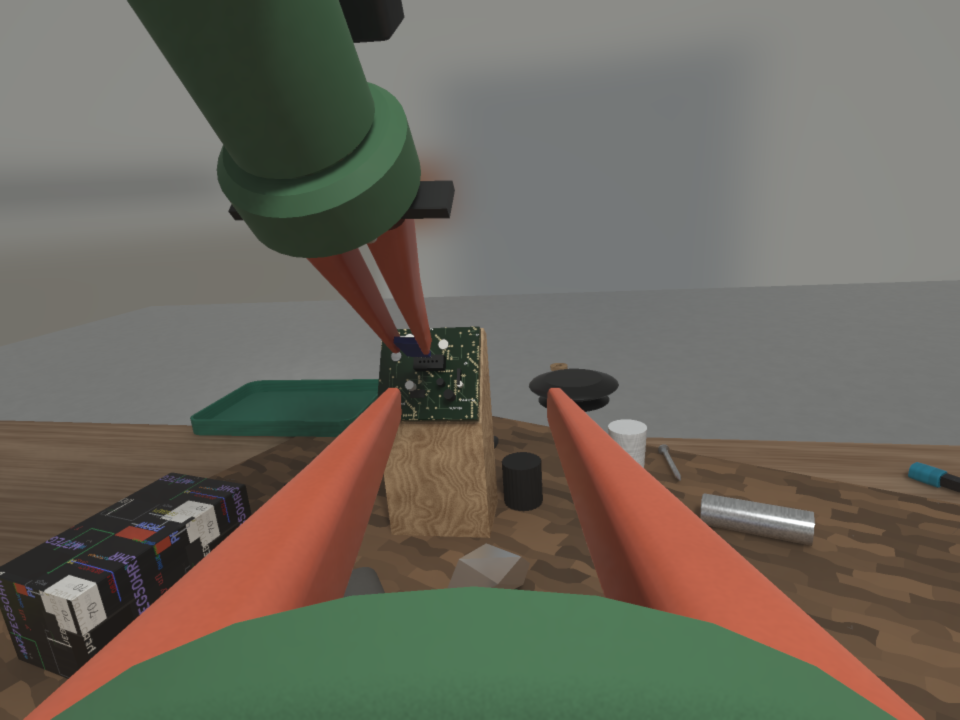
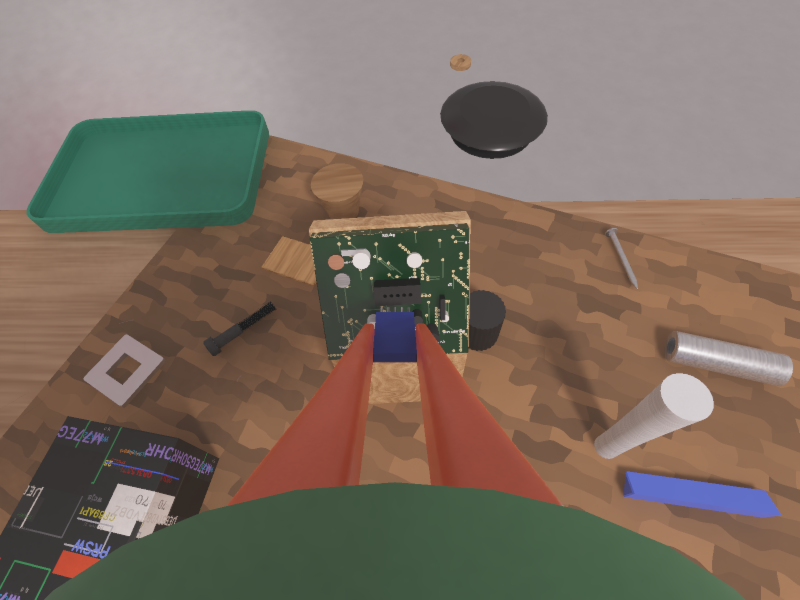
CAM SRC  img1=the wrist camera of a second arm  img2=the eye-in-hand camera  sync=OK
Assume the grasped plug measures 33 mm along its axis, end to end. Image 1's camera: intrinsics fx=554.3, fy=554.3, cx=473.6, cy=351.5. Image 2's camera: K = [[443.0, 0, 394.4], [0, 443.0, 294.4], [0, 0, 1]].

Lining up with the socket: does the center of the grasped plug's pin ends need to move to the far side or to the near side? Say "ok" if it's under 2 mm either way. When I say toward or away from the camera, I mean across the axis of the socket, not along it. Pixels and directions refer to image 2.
ok
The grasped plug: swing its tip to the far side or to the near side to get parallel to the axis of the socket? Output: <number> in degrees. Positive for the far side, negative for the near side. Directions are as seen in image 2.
0
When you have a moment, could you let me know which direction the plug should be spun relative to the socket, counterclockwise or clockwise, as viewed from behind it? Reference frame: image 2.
Counterclockwise
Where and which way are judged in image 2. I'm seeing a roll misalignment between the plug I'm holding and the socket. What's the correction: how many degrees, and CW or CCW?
4° CCW
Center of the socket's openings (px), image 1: [428, 361]
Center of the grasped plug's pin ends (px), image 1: [422, 357]
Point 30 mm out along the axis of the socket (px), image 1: [414, 347]
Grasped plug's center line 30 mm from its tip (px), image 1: [407, 341]
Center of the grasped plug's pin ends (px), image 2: [394, 307]
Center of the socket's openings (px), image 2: [397, 295]
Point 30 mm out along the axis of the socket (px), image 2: [398, 335]
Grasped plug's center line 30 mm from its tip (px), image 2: [394, 352]
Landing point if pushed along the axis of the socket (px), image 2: [394, 296]
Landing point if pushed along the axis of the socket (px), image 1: [426, 361]
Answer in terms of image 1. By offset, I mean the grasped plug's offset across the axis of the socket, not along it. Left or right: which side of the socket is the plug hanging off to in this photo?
left
